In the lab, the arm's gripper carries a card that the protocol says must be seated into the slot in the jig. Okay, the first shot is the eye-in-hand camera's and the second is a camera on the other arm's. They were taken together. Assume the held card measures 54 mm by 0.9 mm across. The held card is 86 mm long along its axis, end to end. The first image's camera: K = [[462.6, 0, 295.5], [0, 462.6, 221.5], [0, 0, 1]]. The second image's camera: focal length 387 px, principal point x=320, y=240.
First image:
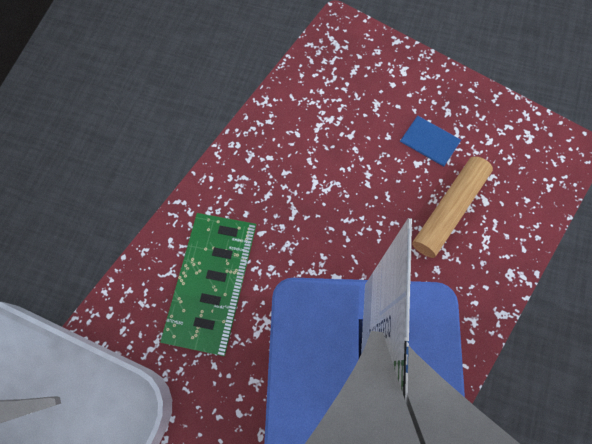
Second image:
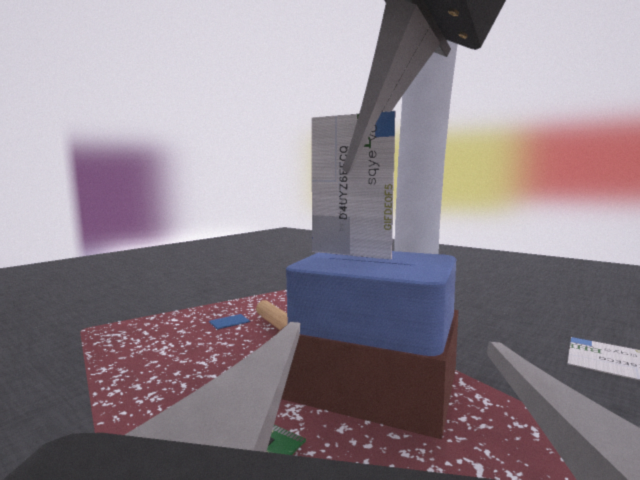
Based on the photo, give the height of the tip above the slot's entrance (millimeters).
3 mm
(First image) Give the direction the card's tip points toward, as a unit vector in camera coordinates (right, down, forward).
[0.03, 0.30, 0.95]
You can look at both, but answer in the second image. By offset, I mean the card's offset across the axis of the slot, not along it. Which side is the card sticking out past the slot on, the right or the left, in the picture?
left
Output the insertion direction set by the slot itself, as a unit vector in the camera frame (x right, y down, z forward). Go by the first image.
[0.03, 0.31, 0.95]
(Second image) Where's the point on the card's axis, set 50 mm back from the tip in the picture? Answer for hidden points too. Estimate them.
x=350, y=175
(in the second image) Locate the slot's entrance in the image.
x=370, y=261
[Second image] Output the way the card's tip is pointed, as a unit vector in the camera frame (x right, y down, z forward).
[0.00, 0.99, 0.16]
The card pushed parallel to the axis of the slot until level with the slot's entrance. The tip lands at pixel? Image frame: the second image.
x=350, y=259
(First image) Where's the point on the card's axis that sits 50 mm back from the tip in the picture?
x=381, y=348
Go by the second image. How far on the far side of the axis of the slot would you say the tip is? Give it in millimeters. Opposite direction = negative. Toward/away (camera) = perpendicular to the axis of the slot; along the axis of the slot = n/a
4
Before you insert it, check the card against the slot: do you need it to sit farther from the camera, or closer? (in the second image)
Closer
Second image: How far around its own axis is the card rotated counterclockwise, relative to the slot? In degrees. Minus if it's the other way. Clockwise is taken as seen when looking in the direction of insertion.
-4
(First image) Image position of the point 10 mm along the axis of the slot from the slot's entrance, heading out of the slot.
x=363, y=392
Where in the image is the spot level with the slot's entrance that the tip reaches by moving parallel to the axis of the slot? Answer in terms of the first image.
x=361, y=354
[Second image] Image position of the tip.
x=350, y=255
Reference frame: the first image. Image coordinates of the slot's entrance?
x=361, y=391
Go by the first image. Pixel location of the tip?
x=362, y=354
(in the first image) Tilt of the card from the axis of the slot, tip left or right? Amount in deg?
0°
